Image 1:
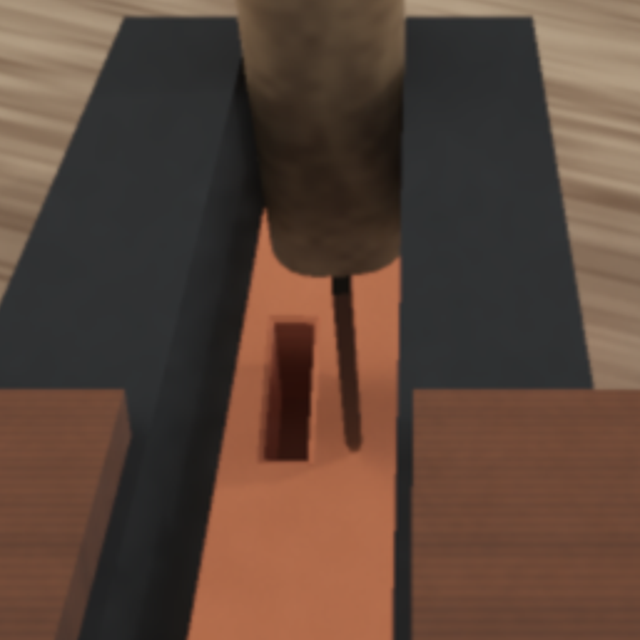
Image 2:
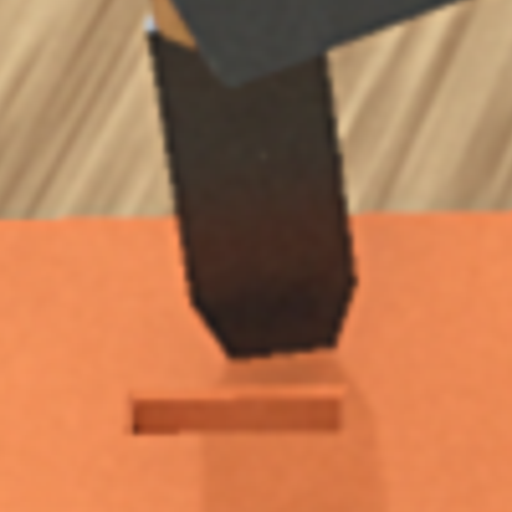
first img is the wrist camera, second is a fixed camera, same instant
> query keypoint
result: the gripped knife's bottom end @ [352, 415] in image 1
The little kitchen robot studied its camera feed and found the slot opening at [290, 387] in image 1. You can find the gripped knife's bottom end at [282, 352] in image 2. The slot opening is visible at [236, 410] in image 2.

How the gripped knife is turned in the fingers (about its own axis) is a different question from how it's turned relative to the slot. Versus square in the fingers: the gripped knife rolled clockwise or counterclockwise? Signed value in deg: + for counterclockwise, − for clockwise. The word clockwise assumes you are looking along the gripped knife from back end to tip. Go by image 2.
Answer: 5
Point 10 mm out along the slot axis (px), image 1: [286, 350]
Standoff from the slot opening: 1 mm
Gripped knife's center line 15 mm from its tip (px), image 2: [264, 228]
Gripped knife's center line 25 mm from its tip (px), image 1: [344, 307]
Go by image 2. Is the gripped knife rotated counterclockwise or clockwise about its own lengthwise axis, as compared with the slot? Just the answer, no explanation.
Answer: Counterclockwise
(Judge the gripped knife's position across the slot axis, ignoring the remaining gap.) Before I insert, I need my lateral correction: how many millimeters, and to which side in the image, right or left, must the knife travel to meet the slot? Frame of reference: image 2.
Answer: 5 mm, left
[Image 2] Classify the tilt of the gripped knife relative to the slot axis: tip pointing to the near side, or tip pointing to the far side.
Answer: Far side
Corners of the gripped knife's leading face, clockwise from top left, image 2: [229, 355], [335, 342], [335, 349], [229, 362]
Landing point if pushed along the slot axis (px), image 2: [282, 356]
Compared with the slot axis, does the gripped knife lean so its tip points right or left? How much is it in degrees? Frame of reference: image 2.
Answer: 4° right
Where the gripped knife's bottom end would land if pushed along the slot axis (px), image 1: [352, 417]
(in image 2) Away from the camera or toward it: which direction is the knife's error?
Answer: Away from the camera.
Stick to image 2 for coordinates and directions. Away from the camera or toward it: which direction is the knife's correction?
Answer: Toward the camera.
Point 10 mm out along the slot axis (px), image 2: [231, 324]
